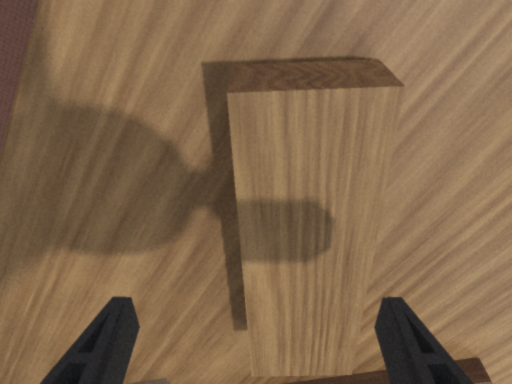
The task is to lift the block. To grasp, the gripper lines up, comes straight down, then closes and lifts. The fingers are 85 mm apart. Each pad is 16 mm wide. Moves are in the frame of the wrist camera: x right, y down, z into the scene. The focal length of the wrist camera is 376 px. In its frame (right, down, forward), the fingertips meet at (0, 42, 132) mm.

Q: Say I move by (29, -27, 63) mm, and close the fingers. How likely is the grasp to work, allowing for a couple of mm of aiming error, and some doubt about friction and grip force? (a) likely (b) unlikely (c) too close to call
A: a

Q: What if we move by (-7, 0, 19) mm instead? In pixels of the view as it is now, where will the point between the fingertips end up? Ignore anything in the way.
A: (238, 296)

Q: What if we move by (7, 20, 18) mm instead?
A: (275, 347)

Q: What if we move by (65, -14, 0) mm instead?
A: (440, 272)
